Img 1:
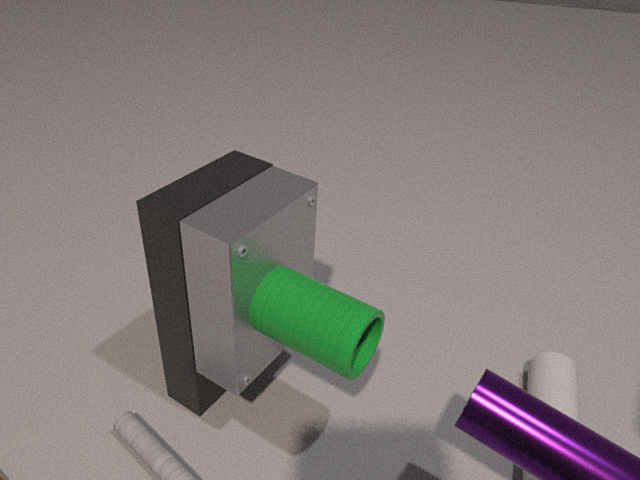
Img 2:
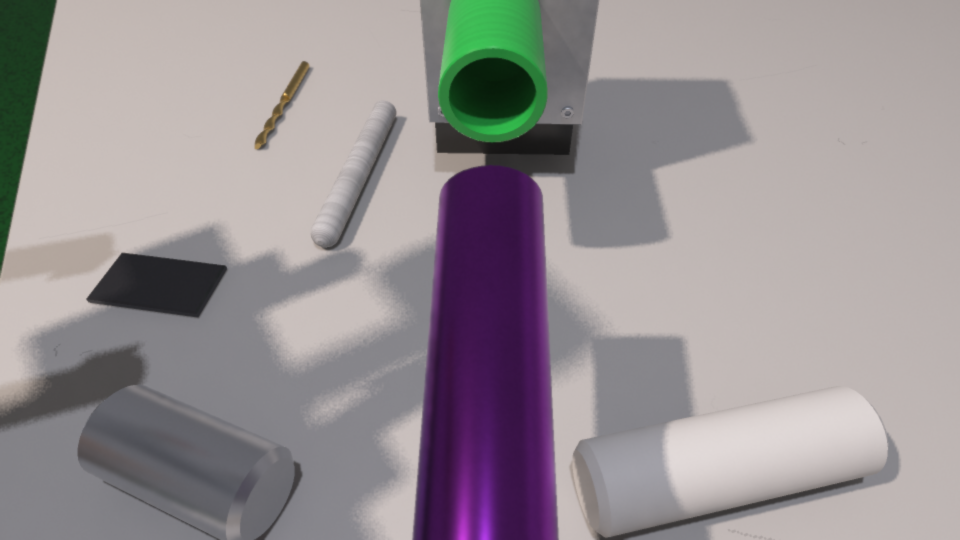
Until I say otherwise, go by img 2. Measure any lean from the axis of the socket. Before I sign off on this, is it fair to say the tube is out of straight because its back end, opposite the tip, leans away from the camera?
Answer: Yes
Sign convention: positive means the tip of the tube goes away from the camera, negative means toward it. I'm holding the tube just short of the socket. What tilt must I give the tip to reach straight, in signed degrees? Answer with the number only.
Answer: 8
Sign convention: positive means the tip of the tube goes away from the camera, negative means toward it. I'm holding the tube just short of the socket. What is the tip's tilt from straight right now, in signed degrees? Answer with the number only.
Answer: -8
